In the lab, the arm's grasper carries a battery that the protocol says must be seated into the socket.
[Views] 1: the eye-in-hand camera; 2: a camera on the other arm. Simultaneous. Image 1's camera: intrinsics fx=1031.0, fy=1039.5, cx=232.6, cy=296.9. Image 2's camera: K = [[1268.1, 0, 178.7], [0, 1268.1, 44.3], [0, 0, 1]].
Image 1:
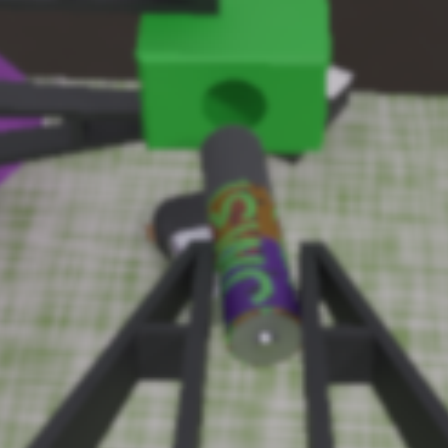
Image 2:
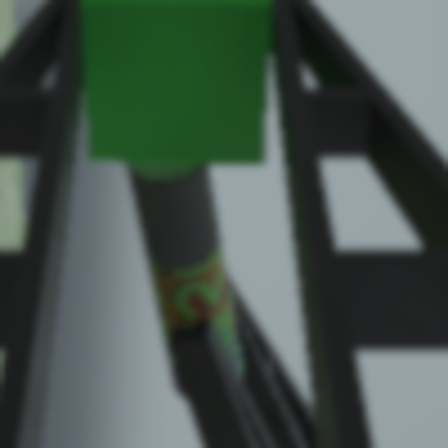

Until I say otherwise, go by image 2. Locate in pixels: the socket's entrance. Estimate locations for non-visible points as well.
[186, 97]
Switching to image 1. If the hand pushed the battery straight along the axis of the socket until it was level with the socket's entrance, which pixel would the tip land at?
[232, 118]
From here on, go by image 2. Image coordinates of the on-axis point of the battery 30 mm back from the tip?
[195, 314]
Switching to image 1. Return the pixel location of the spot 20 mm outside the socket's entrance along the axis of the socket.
[231, 190]
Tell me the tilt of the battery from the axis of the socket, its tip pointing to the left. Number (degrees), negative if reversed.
+7
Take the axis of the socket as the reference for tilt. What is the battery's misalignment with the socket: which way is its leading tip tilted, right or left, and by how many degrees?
Left, 7 degrees
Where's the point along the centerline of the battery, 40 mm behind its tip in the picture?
[262, 319]
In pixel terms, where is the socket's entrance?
[234, 106]
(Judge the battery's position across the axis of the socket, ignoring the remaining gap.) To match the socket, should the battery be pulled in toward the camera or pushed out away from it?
Pulled in
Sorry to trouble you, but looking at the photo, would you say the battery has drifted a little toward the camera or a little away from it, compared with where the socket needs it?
away
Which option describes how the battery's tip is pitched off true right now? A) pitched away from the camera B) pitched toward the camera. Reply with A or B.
A
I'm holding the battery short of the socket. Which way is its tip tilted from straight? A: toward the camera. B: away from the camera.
B
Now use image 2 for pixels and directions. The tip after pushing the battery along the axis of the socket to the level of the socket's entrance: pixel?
[165, 98]
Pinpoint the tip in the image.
[165, 154]
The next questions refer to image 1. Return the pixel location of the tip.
[230, 151]
